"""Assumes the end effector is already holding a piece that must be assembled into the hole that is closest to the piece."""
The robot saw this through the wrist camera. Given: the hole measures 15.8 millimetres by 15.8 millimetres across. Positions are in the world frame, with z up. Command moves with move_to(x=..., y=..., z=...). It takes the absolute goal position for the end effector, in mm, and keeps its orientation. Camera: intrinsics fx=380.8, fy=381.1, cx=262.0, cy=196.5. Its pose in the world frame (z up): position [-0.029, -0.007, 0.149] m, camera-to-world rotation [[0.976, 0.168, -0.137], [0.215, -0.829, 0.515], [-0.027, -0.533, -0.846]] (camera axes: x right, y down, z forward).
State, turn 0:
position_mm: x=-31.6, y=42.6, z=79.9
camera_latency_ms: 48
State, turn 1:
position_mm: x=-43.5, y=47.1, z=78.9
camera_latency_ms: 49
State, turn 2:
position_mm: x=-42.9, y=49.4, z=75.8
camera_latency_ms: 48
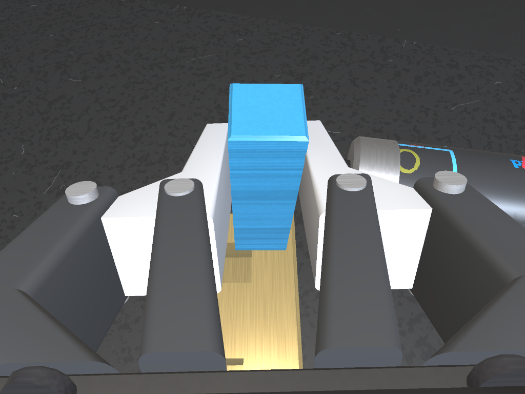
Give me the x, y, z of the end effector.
x=-42.9, y=49.4, z=75.8
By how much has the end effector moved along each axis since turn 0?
x=-11.3, y=6.8, z=-4.1
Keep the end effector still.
move_to(x=-42.9, y=49.4, z=75.8)
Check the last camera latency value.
48 ms
